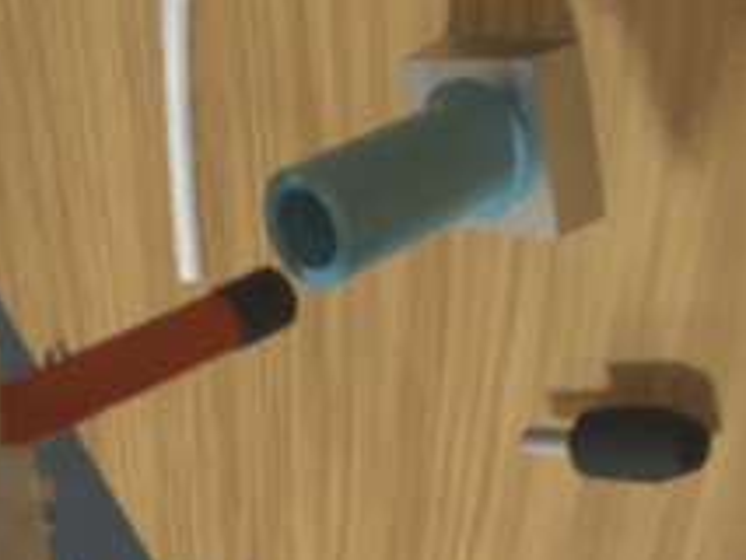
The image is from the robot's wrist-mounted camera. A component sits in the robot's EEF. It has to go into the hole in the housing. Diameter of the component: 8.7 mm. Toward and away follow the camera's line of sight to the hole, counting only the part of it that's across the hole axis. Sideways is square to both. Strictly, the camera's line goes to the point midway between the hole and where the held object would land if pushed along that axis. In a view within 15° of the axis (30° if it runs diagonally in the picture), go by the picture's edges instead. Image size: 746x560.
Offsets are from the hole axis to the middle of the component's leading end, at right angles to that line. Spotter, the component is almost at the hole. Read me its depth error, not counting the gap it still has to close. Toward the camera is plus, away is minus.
-10.4 mm
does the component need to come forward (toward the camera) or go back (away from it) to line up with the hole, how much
forward, 10.4 mm
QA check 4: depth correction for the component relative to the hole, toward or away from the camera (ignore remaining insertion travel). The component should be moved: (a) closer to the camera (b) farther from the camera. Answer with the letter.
a
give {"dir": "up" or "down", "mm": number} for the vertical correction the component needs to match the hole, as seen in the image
{"dir": "up", "mm": 6.0}
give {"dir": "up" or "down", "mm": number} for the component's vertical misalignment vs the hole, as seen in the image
{"dir": "down", "mm": 6.0}
